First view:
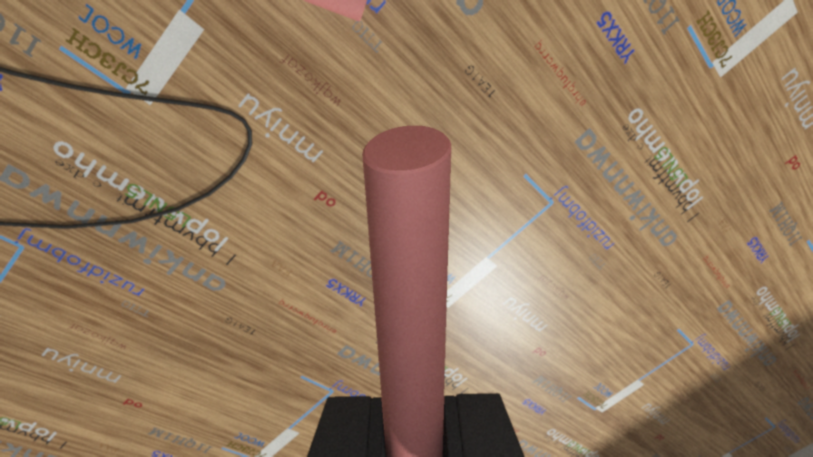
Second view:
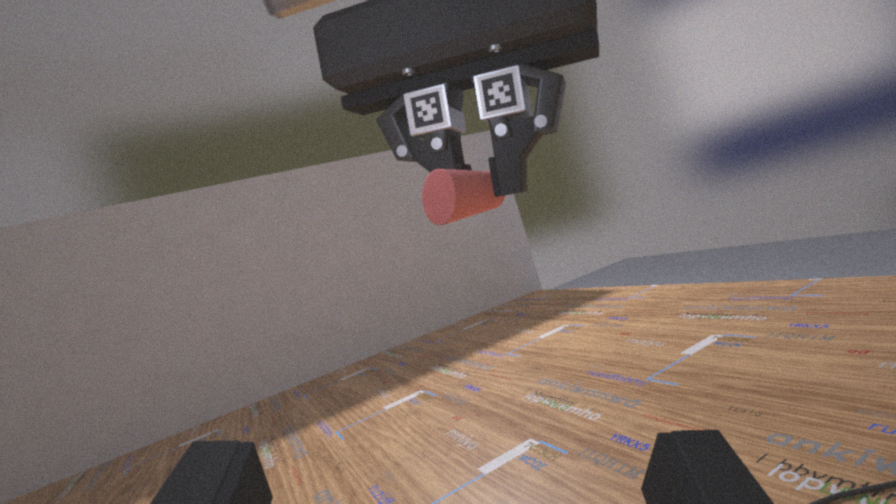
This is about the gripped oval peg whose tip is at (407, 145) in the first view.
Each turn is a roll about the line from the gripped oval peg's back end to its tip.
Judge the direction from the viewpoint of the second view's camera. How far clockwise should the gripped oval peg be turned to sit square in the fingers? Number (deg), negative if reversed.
-9
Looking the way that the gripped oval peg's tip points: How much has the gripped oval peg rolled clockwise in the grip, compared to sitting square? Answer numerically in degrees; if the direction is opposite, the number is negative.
-9
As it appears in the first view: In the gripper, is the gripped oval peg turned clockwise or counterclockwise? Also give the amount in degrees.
clockwise, 9°
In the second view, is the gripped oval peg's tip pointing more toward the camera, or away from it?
toward
